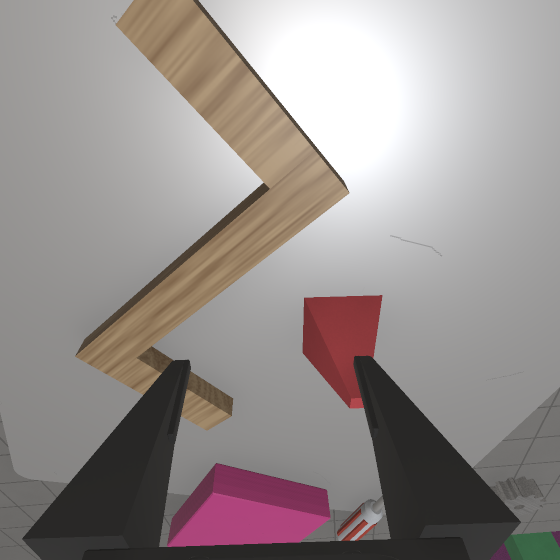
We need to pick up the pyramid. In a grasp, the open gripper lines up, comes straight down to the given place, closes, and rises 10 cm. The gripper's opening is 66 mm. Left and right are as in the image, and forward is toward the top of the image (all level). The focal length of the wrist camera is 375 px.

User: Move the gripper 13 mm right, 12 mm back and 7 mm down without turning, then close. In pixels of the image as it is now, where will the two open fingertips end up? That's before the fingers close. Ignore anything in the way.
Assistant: (225, 369) and (376, 366)

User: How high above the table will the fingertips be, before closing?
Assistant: 28 mm

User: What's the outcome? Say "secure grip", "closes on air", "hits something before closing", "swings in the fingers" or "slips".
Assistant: secure grip
